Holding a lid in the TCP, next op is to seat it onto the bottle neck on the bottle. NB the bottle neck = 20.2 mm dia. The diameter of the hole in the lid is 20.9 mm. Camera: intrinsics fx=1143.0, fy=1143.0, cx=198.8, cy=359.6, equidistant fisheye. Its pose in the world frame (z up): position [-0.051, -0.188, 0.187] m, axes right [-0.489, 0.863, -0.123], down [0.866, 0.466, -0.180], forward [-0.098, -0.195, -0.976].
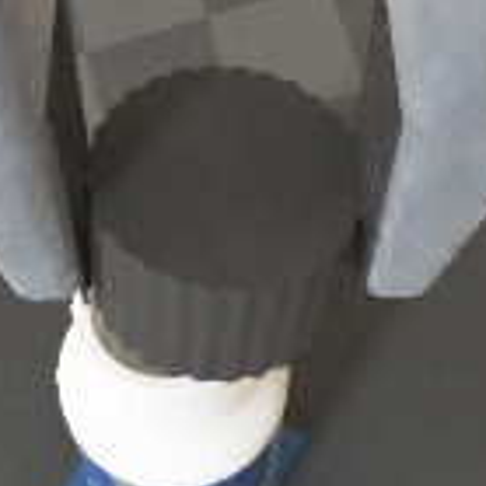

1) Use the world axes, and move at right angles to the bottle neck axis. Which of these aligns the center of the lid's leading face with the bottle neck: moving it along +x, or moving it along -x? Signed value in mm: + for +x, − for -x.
1.4

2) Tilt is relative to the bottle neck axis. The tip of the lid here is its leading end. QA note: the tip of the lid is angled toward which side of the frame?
Left

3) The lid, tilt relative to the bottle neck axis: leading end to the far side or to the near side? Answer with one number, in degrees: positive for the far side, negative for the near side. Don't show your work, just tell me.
-6

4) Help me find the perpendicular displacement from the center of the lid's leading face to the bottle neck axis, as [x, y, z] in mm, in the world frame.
[1.4, -5.2, 0.3]

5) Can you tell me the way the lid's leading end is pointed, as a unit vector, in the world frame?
[0.35, 0.00, -0.94]

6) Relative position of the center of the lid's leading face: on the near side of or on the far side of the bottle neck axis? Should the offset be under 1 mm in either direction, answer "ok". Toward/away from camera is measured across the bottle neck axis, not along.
near side

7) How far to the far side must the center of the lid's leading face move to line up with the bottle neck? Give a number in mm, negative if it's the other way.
1.6
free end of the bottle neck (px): [166, 304]
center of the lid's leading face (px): [214, 271]
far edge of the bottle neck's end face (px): [162, 224]
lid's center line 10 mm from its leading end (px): [221, 212]
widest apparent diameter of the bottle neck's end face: 181 px
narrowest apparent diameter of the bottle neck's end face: 164 px
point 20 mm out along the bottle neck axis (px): [157, 214]
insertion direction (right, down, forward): [0.01, 0.36, 0.93]
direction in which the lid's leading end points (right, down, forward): [-0.06, 0.47, 0.88]
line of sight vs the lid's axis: 33 degrees
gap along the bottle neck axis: 10.9 mm
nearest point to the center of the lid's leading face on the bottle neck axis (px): [161, 259]
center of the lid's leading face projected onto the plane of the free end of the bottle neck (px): [214, 316]
